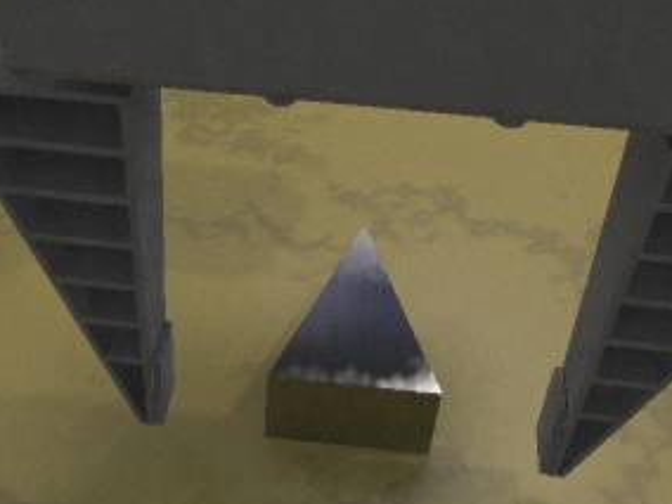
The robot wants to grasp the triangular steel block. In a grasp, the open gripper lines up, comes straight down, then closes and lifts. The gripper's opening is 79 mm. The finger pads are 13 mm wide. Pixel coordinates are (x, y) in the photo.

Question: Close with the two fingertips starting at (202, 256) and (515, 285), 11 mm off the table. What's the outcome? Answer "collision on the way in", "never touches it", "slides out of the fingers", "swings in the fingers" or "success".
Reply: success
